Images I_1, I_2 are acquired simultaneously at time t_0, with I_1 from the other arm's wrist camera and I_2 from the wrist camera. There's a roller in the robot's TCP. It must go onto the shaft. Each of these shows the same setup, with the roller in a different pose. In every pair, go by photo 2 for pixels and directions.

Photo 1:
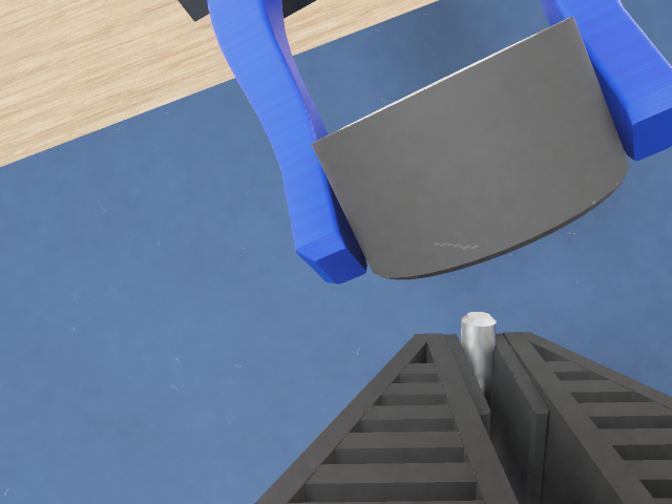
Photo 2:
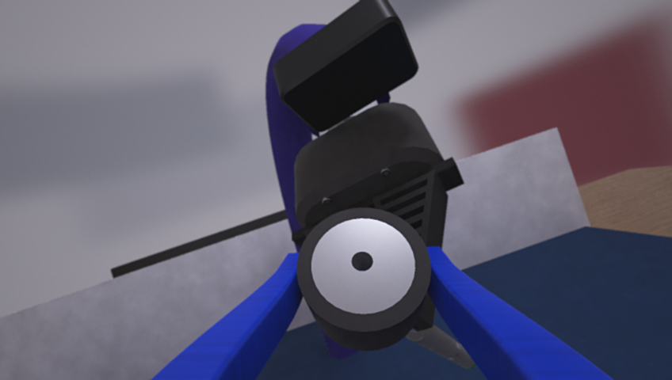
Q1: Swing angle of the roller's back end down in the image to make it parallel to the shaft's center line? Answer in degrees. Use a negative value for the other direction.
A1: 3

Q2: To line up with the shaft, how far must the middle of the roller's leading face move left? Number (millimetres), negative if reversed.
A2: -1.0

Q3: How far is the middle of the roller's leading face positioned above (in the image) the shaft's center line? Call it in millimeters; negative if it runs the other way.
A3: 3.1

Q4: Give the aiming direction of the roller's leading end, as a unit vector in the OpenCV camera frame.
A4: [0.10, 0.64, 0.76]

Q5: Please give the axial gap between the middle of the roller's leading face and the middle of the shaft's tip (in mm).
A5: 16.4

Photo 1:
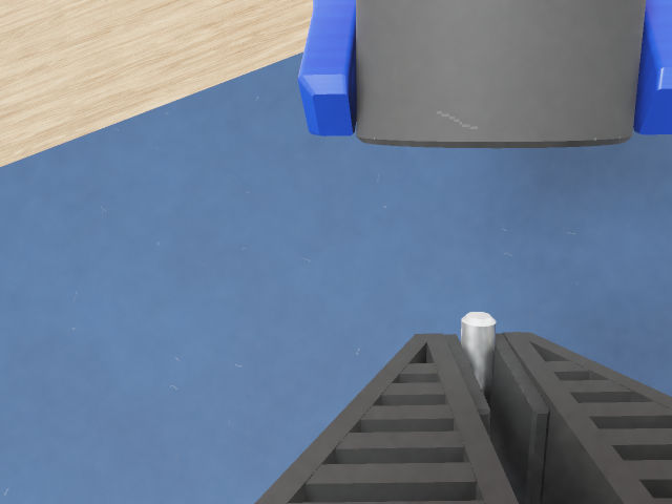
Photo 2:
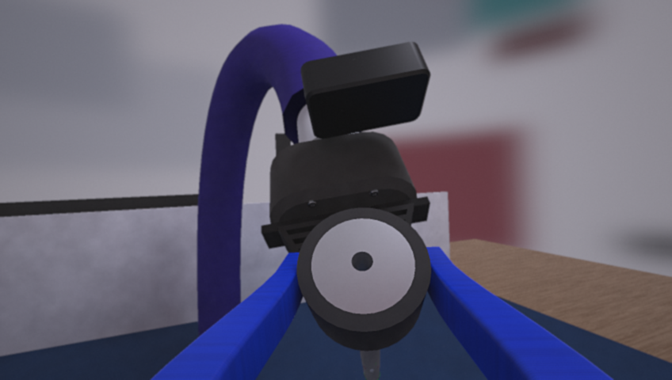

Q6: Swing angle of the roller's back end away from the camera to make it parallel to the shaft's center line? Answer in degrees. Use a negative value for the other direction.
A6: 0

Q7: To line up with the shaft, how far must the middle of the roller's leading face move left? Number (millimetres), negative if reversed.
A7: 0.0

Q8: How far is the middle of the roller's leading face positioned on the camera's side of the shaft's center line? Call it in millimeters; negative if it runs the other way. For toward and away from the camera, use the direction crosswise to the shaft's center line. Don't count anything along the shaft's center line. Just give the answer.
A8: 0.0

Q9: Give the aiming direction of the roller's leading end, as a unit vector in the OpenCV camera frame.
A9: [0.10, 0.64, 0.76]

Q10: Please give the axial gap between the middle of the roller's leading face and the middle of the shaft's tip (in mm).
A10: 27.8

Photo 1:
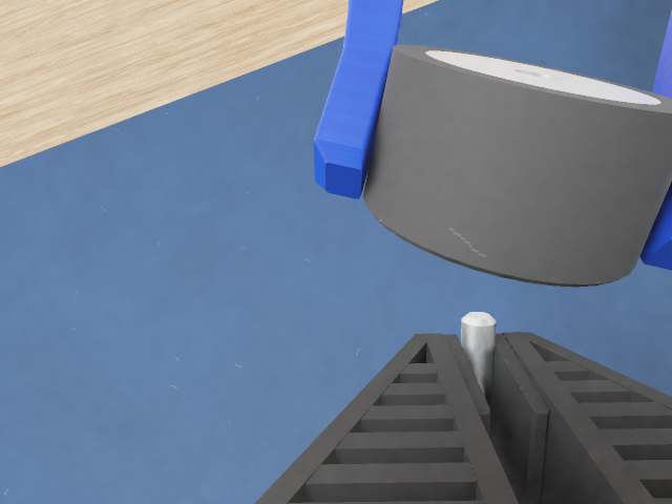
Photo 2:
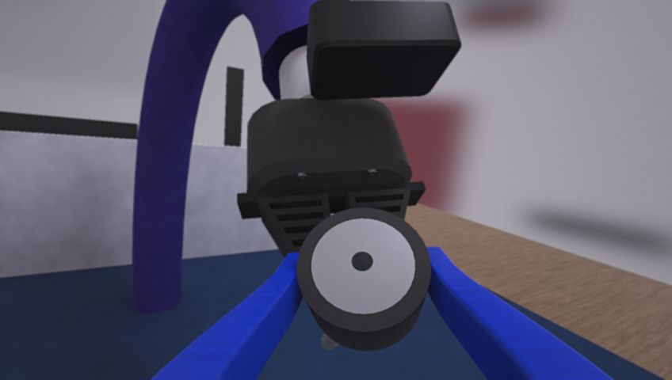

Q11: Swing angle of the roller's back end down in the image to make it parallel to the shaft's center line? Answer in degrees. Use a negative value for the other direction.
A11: 9

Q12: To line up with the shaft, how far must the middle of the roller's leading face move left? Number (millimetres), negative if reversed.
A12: -1.0

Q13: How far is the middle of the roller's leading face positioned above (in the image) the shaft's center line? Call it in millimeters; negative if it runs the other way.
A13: 4.7

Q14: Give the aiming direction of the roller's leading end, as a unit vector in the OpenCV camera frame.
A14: [0.10, 0.64, 0.76]

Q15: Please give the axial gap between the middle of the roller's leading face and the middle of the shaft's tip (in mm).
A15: 15.8
